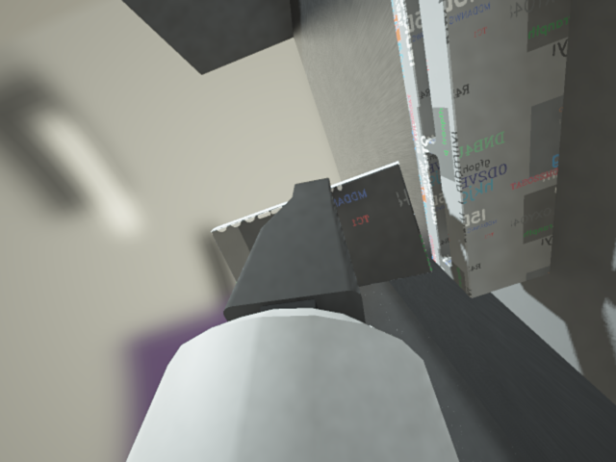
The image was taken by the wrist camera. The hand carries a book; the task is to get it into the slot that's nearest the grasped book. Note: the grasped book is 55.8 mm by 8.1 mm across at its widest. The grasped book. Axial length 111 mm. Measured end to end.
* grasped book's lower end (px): (415, 218)
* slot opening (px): (439, 213)
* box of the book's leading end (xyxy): [398, 162, 432, 271]
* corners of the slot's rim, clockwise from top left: (425, 152), (437, 156), (451, 268), (440, 257)
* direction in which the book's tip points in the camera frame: [0.88, -0.27, -0.38]
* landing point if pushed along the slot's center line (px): (436, 211)
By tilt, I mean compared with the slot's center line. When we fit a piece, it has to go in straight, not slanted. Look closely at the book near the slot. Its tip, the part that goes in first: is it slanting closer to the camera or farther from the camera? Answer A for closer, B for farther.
A
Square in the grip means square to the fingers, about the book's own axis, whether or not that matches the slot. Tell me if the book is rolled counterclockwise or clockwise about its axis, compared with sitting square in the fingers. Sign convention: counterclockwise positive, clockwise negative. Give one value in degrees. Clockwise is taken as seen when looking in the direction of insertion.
18
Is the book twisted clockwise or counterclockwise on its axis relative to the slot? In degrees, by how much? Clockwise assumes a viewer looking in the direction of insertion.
counterclockwise, 12 deg
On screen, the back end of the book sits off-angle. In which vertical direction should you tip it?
Down
